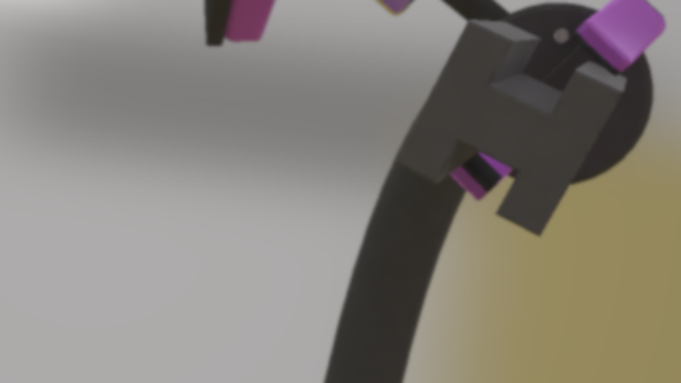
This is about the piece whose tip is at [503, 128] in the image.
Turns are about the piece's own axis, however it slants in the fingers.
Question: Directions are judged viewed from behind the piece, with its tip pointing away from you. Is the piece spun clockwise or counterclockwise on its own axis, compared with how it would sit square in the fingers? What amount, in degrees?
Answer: clockwise, 18.3°
